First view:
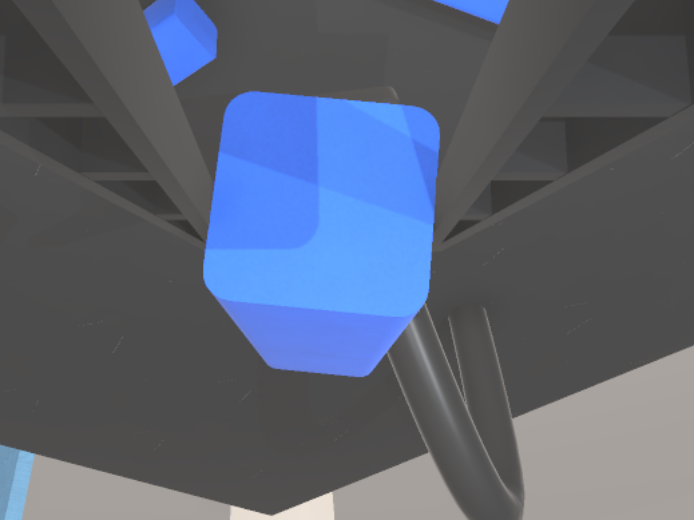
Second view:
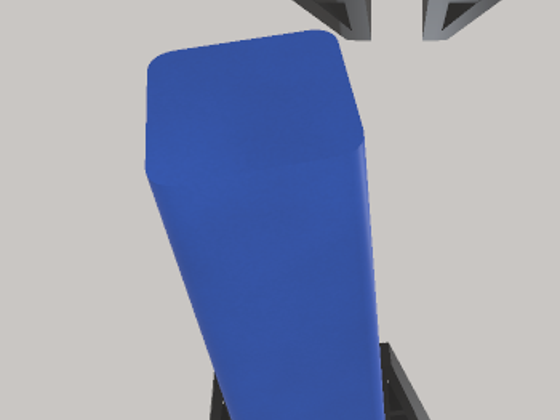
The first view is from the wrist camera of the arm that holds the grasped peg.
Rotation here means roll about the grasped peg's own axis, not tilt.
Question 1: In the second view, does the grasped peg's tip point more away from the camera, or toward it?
Toward

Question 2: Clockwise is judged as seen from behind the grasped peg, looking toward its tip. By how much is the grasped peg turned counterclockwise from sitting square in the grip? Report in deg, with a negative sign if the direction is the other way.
-6

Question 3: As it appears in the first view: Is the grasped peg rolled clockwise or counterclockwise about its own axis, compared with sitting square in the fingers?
Clockwise

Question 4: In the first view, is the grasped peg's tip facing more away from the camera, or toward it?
Away
